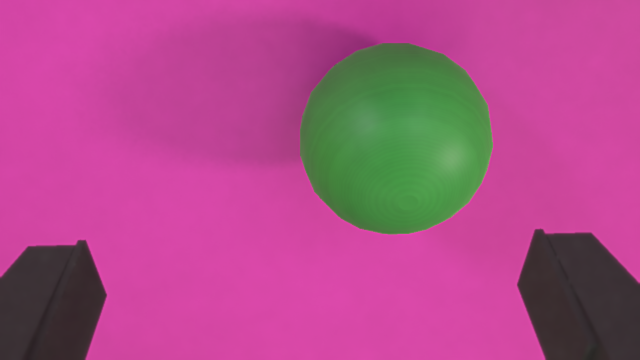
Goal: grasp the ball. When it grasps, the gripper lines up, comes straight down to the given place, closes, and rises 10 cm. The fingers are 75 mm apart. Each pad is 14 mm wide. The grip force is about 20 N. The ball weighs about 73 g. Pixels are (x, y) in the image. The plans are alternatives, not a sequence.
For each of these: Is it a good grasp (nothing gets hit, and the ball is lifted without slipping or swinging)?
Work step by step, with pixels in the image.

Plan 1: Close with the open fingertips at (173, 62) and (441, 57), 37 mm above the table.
Way in: a finger hits the ball at (443, 94).
Answer: No

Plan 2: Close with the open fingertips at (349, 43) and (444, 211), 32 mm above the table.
Way in: clear.
The fingers overlap it by 29 mm from their tips.
Width at the pads: 61 mm
Once gripped, the pads press on it about 10° from head-on.
Weight: about 73 g
Center of mass: (393, 139), 3 mm horizontally from the middle of where it's gripped
The pads can hold that.
Answer: Yes

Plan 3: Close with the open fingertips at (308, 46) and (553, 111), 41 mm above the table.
Way in: clear.
The fingers overlap it by 10 mm from their tips.
They meet a corner or a slope.
That's too steep for friction to hold.
Answer: No

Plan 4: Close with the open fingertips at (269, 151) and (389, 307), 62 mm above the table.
Way in: clear.
Between the pads: nothing. They close 6 mm short of it.
Answer: No

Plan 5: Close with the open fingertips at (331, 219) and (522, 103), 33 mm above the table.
Way in: clear.
The fingers overlap it by 27 mm from their tips.
Width at the pads: 59 mm
Once gripped, the pads press on it about 15° from head-on.
Weight: about 73 g
Center of mass: (393, 139), 13 mm horizontally from the middle of where it's gripped
The pads can hold that.
Answer: Yes
